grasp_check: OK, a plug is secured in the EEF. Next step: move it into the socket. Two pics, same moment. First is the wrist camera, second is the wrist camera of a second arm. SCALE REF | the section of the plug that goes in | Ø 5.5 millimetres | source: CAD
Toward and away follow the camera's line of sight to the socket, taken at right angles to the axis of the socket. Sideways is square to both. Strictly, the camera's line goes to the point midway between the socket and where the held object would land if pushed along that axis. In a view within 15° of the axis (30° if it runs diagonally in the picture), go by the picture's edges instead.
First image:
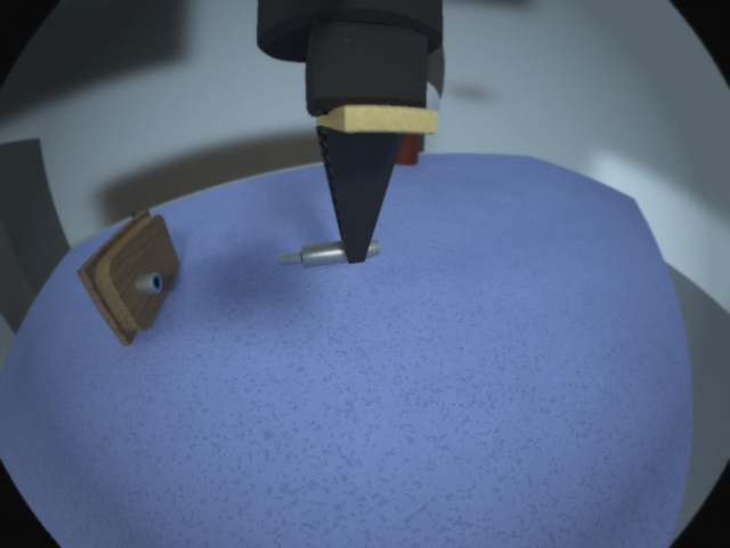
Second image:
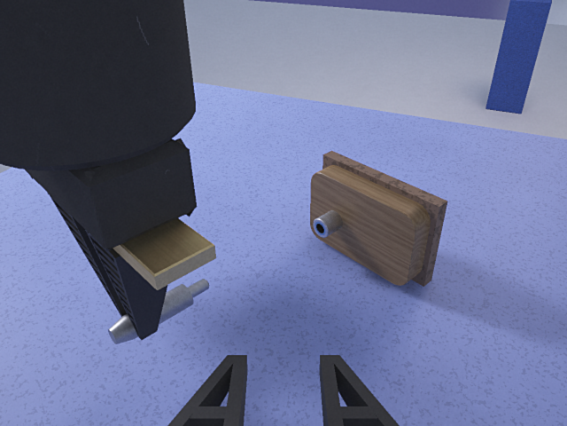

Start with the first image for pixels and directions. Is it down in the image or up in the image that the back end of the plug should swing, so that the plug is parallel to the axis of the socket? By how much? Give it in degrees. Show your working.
Tip at x=279, y=260
30 mm back along its center line: x=342, y=251
If it were straight, that would be at x=342, y=251
The difference has a component of 0.0 px up in the image
At about 2.13 px/mm, that's 0.0 / 2.13 = 0.0 mm
Its back end leans asin(0.0 / 30) = 0° that way
Answer: 0°

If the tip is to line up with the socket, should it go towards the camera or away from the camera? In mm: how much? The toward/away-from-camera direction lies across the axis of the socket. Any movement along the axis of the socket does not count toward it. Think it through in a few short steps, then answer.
The first image: tip at x=279, y=260, socket at x=157, y=282
The second image: tip at x=206, y=283, socket at x=320, y=228
Let g be the gap along the axis, d the offset away from the first image's camera, and s the offset downward in the first image
s ≈ -1.3 mm
In the first image it looks 56.3 mm out along the axis: 0.81 g + 0.58 d = 56.3
In the second image it looks -4.8 mm across the axis (down is positive): 0.98 d + 0.22 s = -4.8
Solving: g = 72.8 mm, d = -4.6 mm
Answer: 4.6 mm away

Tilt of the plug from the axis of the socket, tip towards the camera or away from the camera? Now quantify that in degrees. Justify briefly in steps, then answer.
If it were straight, the plug would be seen about 83° from end-on
It's seen about 83° from end-on
Its back end leans 83 - 83 = 0°
Answer: 0°
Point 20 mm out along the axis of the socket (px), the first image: x=186, y=277
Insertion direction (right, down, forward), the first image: [-0.97, 0.14, -0.19]
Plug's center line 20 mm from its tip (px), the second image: x=169, y=304
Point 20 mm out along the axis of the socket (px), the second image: x=293, y=244
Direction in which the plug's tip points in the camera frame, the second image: [0.73, -0.39, 0.56]
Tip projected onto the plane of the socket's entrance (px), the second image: x=316, y=220
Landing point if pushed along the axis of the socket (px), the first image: x=152, y=280
